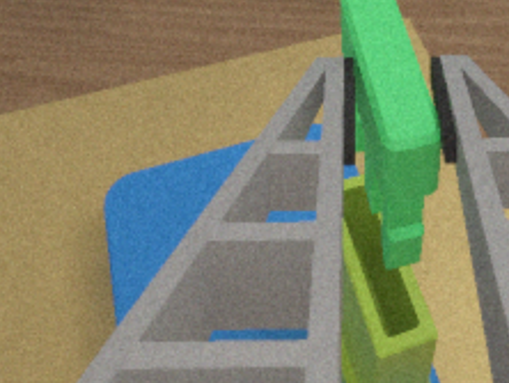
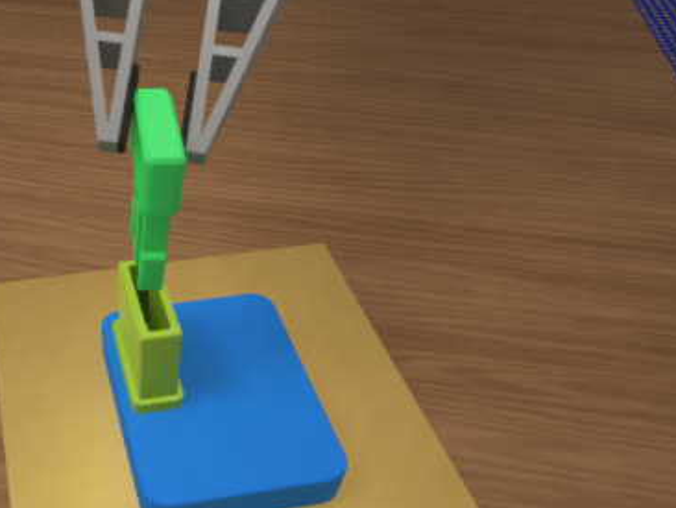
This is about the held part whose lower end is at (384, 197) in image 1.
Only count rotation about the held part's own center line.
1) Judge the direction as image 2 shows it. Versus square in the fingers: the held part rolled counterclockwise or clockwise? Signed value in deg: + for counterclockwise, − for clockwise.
12.4
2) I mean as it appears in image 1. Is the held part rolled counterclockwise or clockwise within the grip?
Counterclockwise
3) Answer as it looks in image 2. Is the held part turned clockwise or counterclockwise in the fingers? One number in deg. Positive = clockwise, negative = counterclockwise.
-12.4
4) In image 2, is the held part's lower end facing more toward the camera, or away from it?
Away
